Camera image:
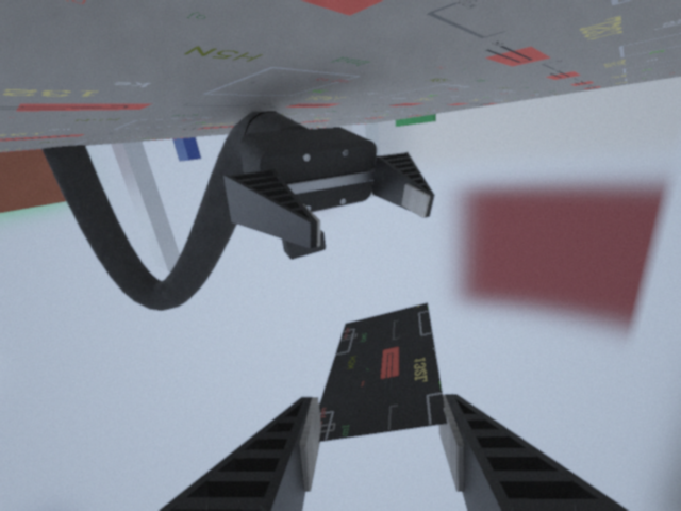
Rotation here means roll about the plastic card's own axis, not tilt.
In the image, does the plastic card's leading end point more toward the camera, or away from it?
away
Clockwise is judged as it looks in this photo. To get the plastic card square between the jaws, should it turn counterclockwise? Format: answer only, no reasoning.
no
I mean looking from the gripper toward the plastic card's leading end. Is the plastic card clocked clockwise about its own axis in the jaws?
no
